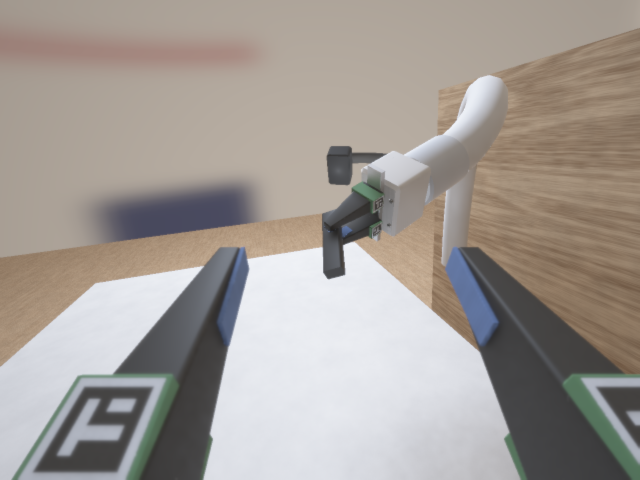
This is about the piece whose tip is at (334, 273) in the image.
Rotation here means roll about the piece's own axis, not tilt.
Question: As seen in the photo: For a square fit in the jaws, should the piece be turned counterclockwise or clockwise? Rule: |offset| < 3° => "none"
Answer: clockwise

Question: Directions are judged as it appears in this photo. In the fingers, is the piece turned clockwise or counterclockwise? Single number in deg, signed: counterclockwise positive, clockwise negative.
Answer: 18
